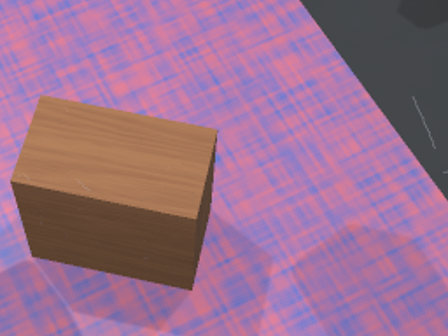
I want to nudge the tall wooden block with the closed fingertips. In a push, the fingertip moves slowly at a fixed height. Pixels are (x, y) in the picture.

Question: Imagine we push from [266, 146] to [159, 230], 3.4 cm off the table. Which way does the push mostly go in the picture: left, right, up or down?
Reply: left

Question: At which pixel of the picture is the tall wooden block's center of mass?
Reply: [119, 196]

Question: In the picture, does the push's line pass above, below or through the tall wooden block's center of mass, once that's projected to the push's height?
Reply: Below it

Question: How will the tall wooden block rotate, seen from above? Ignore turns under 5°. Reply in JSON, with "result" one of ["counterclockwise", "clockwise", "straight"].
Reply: {"result": "clockwise"}
